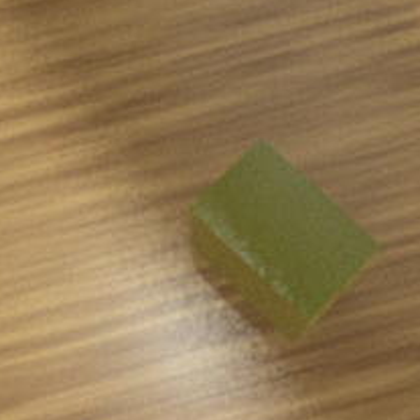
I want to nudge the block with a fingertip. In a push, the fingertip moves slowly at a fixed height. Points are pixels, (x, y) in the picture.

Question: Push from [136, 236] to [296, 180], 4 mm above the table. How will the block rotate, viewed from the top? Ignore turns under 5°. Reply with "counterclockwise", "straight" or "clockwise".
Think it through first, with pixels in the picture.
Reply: In the picture, it goes mostly right.
The center of mass is at [278, 246]. Projected to the push's height, it's at [274, 259].
The push's line passes above the center of mass.
Pushing right, above the center of mass, turns it clockwise.
Answer: clockwise
